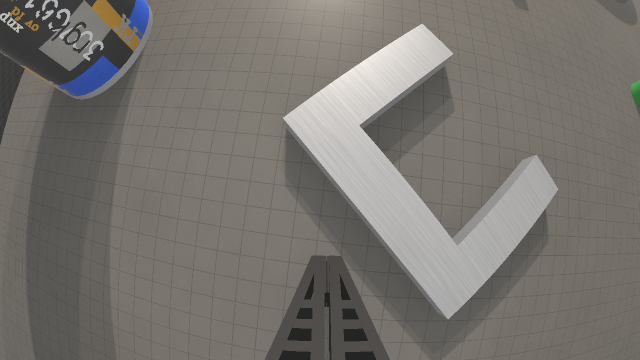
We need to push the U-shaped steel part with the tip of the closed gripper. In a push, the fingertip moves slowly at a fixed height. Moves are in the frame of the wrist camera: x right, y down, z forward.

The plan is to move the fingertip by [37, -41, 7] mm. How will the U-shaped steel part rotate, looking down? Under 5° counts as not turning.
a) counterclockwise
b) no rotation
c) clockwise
c

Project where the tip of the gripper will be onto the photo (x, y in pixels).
[417, 155]
